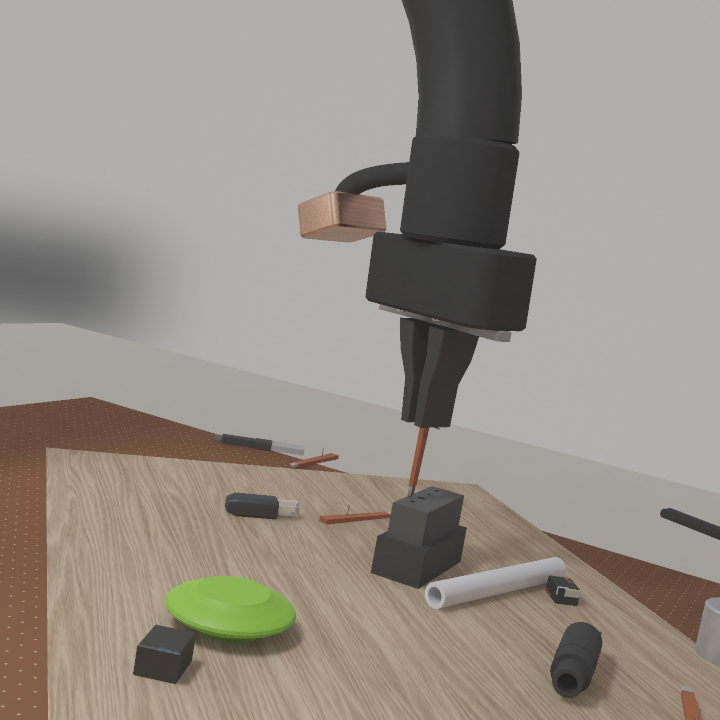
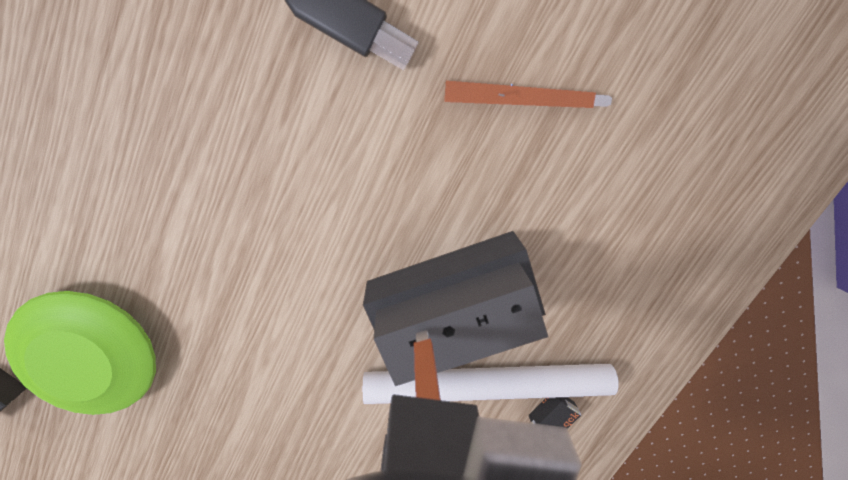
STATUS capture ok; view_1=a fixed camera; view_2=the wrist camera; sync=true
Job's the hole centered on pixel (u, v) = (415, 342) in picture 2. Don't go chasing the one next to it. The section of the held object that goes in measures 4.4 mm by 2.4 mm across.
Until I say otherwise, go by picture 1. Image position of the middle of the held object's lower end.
(410, 496)
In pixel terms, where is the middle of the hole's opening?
(413, 501)
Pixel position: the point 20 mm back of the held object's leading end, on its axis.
(416, 466)
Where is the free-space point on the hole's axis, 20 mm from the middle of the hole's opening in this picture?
(418, 470)
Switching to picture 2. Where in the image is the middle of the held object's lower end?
(422, 332)
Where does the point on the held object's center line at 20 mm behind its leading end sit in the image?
(425, 365)
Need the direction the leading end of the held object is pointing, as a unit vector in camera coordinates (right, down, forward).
[-0.05, -0.36, 0.93]
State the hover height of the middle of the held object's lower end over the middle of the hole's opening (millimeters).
1.2
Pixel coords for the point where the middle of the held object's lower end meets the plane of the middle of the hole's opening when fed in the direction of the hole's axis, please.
(422, 330)
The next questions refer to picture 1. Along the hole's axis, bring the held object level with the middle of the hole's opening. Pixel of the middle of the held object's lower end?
(409, 498)
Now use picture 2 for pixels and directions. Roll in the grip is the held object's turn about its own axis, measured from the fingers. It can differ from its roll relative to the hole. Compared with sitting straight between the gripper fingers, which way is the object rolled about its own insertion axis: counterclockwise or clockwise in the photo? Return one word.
counterclockwise
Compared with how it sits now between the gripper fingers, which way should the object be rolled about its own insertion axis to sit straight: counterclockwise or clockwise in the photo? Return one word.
clockwise
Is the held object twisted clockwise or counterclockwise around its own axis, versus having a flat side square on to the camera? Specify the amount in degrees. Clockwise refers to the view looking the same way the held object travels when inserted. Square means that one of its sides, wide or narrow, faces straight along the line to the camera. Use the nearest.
12.1° counterclockwise
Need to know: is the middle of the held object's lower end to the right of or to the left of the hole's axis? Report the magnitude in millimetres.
2.8 mm right
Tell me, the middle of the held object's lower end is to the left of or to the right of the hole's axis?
right
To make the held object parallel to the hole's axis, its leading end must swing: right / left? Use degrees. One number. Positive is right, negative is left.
0.4
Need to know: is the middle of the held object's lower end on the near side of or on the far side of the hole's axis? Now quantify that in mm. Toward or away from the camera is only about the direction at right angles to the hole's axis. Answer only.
5.1 mm to the near side
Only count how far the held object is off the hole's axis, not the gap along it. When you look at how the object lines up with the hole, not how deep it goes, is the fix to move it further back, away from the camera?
Yes
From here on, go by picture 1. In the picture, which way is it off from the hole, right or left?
left
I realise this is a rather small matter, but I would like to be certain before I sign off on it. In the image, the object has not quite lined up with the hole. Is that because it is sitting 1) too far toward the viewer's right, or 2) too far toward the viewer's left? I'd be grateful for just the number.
2
